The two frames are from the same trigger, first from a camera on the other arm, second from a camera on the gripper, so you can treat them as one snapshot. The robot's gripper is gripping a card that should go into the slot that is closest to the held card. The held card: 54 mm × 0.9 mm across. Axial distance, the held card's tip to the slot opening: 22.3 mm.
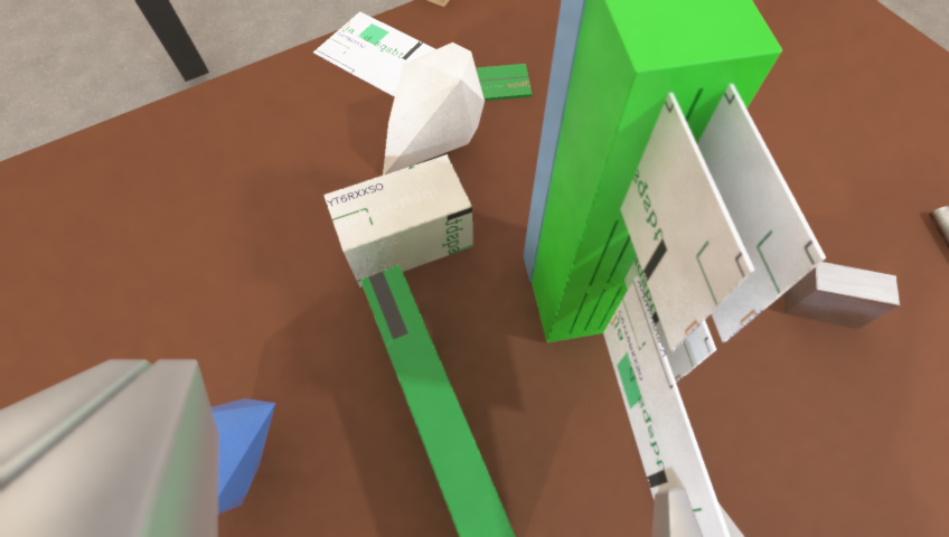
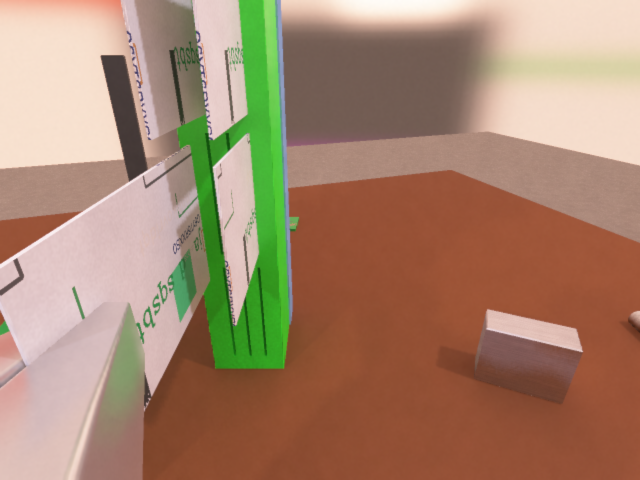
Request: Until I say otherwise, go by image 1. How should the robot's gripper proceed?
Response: It's lined up and straight, so push it straight in.
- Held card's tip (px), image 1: [618, 307]
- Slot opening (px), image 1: [602, 256]
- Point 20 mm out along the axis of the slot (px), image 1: [616, 302]
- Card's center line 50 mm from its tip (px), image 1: [661, 441]
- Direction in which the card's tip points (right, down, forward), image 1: [-0.18, -0.88, 0.45]
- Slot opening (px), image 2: [215, 198]
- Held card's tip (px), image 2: [199, 217]
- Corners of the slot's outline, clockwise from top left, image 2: [205, 135], [208, 135], [223, 252], [220, 252]
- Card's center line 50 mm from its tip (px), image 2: [142, 293]
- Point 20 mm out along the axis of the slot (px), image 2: [201, 215]
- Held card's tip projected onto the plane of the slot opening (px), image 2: [215, 198]
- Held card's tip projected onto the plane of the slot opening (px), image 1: [602, 256]
